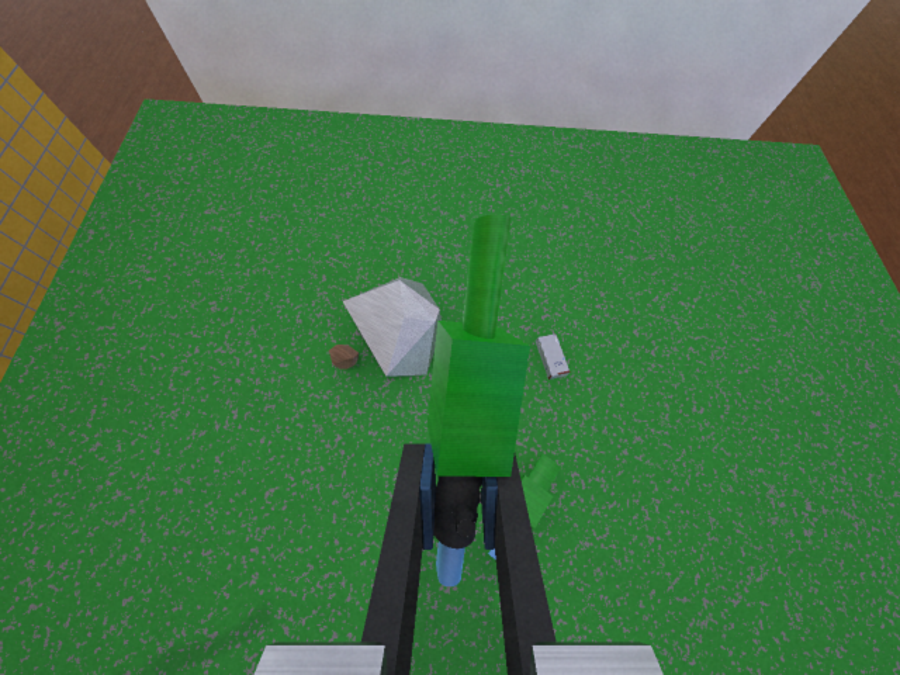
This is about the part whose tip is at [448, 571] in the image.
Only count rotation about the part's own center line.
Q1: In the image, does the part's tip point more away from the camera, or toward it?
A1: away
